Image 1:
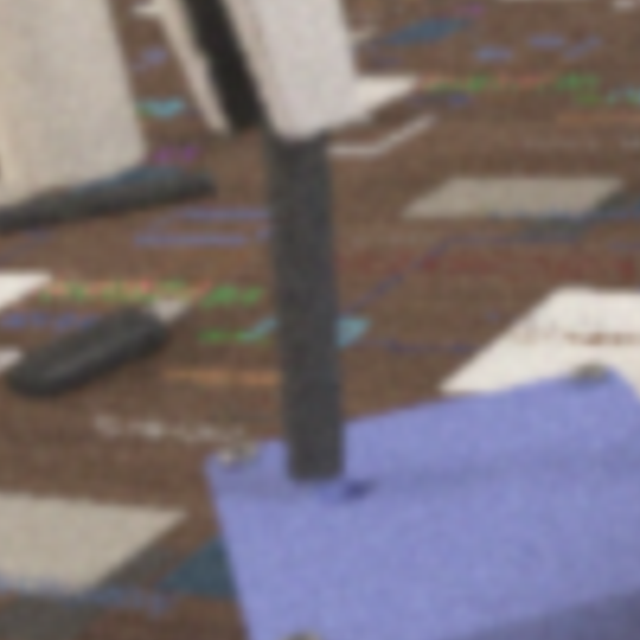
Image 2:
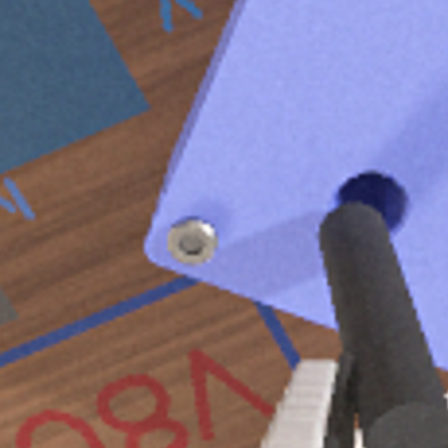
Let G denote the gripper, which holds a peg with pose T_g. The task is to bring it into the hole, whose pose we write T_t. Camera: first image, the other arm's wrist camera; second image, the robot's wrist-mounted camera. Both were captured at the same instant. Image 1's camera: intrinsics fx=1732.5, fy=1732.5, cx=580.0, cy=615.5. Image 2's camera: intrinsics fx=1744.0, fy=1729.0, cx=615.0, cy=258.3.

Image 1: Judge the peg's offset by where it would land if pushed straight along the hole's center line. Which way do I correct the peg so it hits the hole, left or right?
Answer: right

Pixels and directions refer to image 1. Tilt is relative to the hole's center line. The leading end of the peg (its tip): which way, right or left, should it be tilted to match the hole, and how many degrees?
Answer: Right, 9°
